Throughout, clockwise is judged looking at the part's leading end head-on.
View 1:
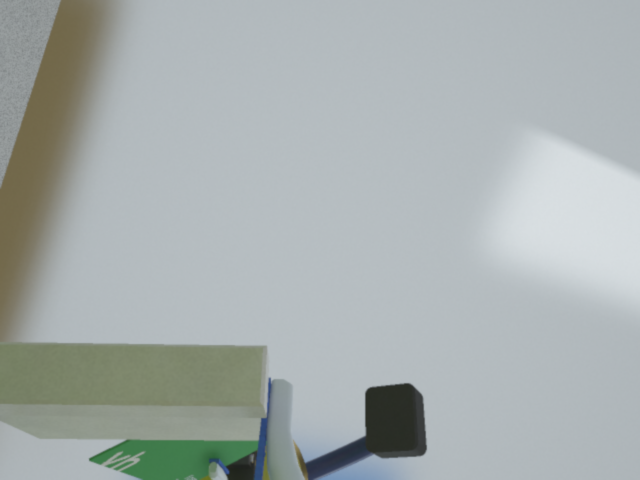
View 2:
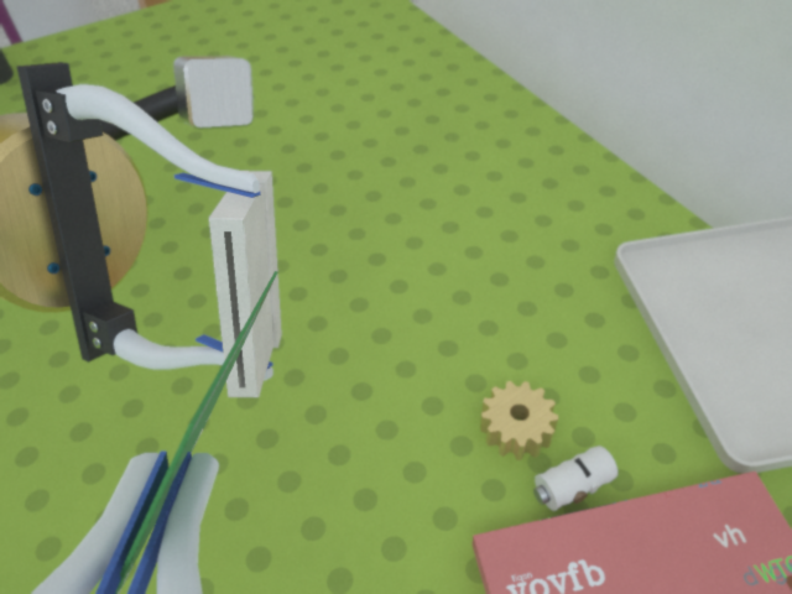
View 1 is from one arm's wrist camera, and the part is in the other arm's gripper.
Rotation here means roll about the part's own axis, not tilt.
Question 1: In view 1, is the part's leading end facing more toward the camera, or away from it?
toward

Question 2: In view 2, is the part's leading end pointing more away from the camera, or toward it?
away

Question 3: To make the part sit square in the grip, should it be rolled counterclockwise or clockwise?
clockwise
